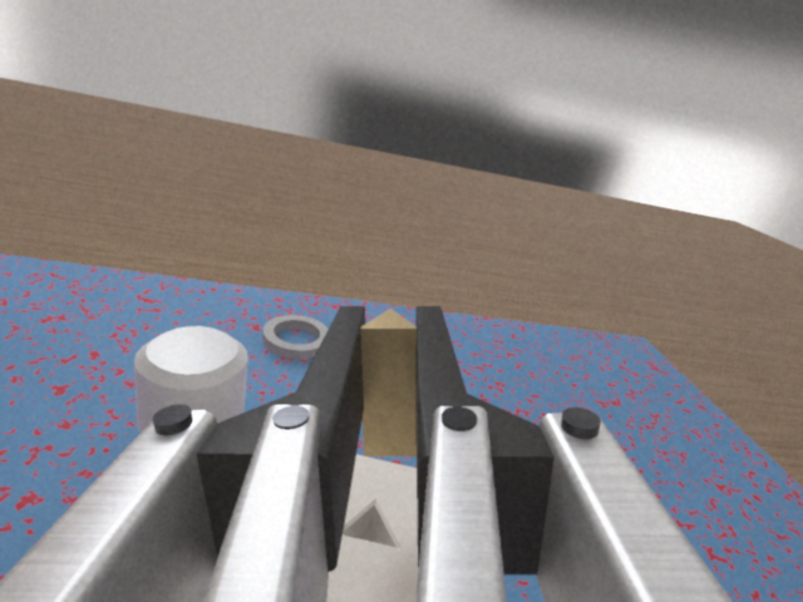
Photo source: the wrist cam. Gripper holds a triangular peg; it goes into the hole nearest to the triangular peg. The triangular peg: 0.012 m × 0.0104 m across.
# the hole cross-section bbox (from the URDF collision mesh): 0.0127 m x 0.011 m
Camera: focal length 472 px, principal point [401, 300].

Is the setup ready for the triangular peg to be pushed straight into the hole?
No. Tilt the triangular peg's rear end 12° right and 4° away from the camera, pivoting on its tip. Turn it 3° clockwise, as seen from its rear end. Move the triangular peg 7.0 mm towards the camera. Then slide it straight in.
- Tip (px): [391, 446]
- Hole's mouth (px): [371, 525]
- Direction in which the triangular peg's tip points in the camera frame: [0.01, 0.93, 0.37]
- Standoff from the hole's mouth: 16.9 mm
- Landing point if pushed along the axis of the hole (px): [376, 503]
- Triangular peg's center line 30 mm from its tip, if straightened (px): [421, 328]
